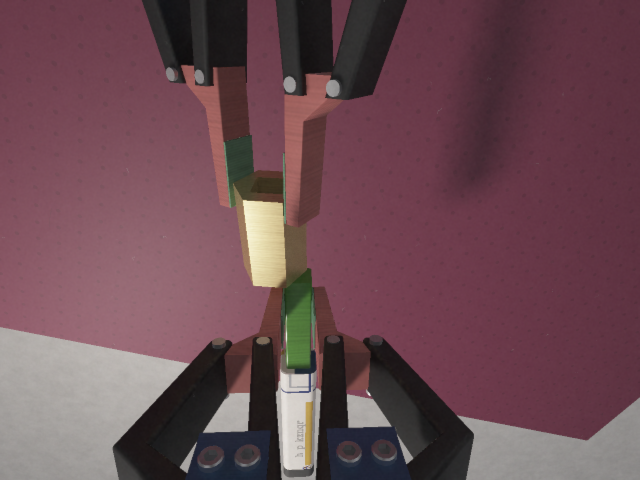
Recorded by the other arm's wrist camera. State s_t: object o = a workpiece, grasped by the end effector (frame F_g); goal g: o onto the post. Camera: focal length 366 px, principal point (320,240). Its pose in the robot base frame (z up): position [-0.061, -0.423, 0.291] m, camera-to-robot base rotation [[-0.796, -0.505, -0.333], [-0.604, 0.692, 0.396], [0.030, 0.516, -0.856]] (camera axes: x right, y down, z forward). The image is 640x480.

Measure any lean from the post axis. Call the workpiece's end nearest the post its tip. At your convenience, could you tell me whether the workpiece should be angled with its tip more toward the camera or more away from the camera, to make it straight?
Toward
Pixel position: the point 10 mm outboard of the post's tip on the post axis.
(298,257)
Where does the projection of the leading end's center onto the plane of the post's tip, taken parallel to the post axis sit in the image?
(275,272)
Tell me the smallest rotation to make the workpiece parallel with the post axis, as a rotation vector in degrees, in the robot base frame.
[7, 5, -1]
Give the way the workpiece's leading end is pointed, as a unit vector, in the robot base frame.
[-0.59, 0.80, -0.10]
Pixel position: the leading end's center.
(275,268)
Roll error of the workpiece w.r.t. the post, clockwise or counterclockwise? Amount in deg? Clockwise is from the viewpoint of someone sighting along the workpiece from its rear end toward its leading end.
8° clockwise
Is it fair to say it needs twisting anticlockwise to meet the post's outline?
Yes
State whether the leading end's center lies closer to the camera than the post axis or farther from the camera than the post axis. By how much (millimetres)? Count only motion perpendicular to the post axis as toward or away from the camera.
3.6 mm farther
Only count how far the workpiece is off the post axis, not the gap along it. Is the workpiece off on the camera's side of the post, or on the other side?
the other side
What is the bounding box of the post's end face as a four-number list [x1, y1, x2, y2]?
[284, 268, 312, 283]
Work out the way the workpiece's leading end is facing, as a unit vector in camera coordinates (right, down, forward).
[-0.02, 0.80, 0.60]
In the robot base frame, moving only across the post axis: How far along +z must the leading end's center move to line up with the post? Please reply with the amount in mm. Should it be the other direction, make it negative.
2.9
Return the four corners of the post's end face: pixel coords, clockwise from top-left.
(285,268), (311,268), (312,283), (284,283)
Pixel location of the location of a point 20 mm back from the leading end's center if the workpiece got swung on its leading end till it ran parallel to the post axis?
(273,230)
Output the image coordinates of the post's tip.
(298,275)
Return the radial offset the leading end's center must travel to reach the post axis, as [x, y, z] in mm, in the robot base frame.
[-8.7, -6.5, 2.9]
